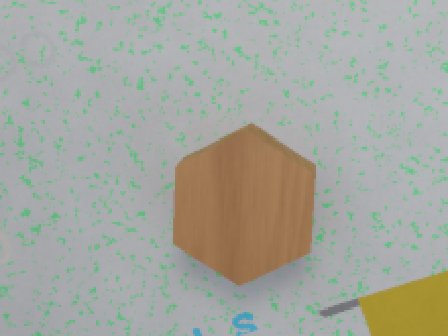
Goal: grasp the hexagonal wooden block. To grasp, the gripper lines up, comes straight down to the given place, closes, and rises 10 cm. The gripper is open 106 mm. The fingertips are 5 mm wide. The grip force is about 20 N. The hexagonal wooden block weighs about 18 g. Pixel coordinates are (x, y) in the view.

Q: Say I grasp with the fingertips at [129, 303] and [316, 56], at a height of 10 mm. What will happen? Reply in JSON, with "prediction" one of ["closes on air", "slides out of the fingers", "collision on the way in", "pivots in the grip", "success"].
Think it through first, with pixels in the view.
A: Way in: clear.
The fingers overlap it by 7 mm from their tips.
Width at the pads: 45 mm
Once gripped, the pads press on it head-on.
Weight: about 18 g
Center of mass: [245, 203], 11 mm horizontally from the middle of where it's gripped
The pads can hold that.
Answer: {"prediction": "success"}
